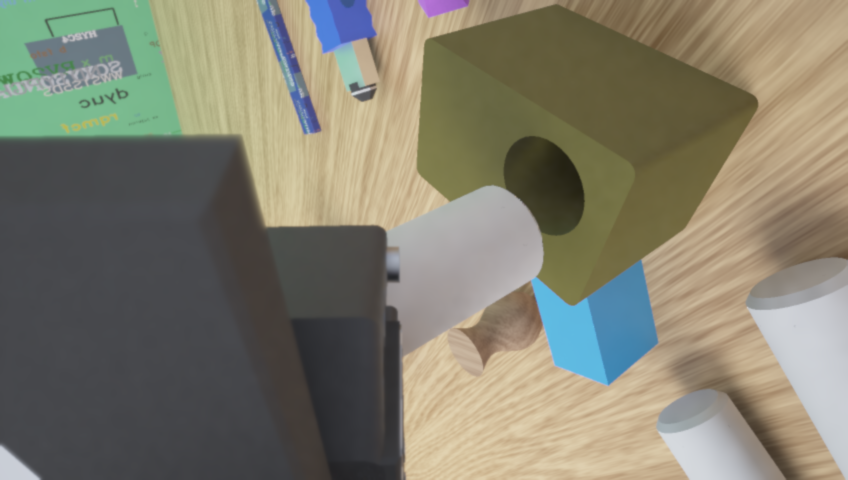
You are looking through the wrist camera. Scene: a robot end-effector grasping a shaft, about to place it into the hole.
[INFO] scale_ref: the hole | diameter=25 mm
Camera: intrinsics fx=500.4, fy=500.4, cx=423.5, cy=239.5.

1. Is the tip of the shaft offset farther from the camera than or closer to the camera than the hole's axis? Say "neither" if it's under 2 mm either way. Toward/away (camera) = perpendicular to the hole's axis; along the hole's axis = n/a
farther

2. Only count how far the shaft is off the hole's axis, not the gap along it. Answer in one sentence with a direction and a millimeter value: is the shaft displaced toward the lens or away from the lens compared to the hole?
It is displaced 3.2 mm away from the lens.

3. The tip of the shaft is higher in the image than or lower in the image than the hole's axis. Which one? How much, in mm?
lower, 5.8 mm

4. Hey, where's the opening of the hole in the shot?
(541, 187)

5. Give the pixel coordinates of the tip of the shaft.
(510, 231)

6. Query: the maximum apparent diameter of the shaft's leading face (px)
86 px

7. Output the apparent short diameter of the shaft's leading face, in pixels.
51 px

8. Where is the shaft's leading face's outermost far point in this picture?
(488, 241)

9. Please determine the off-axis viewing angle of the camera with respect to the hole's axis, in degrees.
48 degrees

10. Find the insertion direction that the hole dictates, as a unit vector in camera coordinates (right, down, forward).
[0.79, -0.40, 0.46]

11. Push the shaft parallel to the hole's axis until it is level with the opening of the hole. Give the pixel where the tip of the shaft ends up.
(544, 212)
